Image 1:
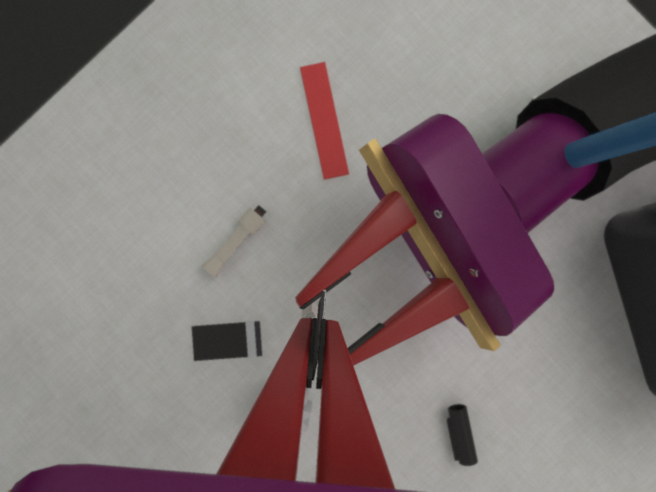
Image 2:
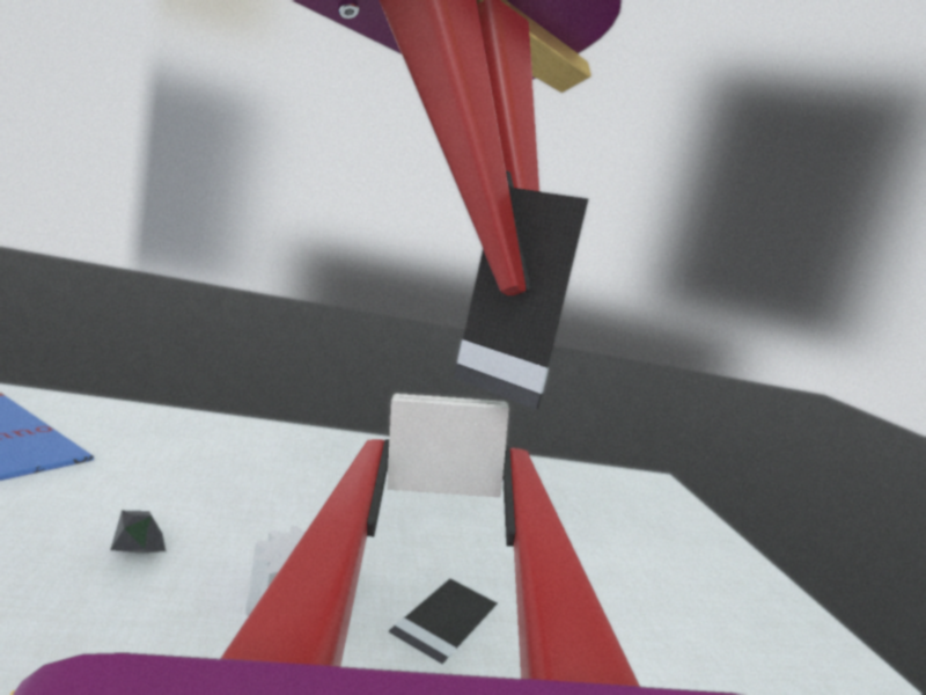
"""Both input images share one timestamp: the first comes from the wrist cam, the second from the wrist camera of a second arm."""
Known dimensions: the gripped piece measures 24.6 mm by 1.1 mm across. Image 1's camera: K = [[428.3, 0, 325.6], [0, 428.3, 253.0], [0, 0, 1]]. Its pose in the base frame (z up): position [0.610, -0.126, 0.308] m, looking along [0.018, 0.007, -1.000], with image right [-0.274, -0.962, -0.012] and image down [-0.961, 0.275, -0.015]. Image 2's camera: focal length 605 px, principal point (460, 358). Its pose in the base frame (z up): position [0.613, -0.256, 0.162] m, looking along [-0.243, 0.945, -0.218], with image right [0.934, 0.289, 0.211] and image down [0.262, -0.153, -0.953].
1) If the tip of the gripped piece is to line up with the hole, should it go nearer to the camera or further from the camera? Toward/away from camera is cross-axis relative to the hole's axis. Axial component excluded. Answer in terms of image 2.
further
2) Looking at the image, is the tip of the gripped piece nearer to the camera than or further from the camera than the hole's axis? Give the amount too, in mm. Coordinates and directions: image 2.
nearer, 5.2 mm
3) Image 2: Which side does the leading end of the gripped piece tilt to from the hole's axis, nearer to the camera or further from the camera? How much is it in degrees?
0 degrees
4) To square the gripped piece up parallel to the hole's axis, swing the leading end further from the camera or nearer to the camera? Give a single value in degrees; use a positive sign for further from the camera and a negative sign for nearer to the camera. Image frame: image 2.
0
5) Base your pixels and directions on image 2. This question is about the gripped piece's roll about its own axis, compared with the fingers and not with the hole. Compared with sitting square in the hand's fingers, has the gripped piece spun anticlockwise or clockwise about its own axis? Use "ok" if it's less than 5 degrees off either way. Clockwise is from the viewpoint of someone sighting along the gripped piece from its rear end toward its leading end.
ok
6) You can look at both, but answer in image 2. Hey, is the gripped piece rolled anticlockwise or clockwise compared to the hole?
clockwise
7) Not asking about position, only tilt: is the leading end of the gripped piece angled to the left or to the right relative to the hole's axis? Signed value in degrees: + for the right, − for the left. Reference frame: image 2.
-8
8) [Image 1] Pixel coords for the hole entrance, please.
(324, 341)
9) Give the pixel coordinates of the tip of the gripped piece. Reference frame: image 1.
(322, 317)
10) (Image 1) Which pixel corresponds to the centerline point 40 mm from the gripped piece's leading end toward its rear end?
(317, 336)
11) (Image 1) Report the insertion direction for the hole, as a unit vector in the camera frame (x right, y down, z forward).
[-0.03, -0.12, 0.99]
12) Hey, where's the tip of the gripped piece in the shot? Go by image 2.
(494, 392)
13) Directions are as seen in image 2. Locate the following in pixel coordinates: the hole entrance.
(450, 400)
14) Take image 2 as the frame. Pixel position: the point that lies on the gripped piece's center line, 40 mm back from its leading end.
(531, 228)
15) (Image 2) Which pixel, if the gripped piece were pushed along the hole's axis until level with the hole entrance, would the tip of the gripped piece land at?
(493, 408)
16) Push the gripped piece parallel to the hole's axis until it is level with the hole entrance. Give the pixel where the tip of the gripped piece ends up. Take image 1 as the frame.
(322, 315)
